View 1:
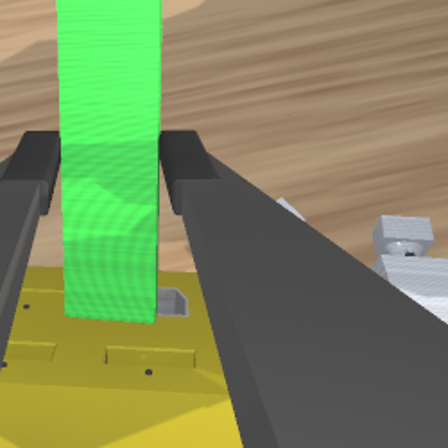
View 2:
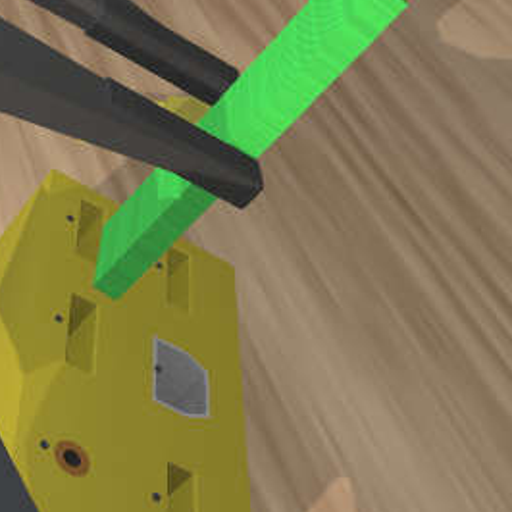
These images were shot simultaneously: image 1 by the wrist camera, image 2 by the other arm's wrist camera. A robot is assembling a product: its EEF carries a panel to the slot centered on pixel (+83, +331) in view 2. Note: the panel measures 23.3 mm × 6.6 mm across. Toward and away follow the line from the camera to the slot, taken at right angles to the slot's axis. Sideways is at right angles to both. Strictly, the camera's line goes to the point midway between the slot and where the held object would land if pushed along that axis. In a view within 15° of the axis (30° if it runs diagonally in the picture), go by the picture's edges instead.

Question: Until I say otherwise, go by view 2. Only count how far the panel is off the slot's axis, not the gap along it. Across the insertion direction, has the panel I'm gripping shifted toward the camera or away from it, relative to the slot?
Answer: It has shifted away from the camera.
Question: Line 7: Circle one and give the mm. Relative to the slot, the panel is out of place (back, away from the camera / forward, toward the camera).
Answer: Back, away from the camera, 8.2 mm
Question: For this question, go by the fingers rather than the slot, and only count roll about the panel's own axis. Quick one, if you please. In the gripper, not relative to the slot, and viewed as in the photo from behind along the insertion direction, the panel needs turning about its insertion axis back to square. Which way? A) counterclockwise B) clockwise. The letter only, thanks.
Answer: A
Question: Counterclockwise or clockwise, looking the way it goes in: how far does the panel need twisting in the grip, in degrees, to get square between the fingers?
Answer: counterclockwise, 9 degrees
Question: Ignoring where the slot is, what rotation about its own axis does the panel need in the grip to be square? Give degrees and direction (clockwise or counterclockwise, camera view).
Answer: 9° counterclockwise
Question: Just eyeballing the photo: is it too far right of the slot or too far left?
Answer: It's too far left.
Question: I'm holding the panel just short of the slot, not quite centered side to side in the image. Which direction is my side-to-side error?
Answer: Leftward.
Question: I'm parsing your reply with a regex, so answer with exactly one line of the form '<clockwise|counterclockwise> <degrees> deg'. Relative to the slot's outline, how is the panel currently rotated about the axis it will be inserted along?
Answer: clockwise 4 deg
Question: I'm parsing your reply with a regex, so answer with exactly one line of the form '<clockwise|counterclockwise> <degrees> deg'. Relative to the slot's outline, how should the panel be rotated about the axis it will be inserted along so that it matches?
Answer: counterclockwise 4 deg
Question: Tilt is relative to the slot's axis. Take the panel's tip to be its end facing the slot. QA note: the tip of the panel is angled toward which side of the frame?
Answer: Left
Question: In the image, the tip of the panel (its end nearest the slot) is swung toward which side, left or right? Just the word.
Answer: left
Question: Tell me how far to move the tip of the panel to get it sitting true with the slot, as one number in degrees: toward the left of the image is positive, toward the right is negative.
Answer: -2°
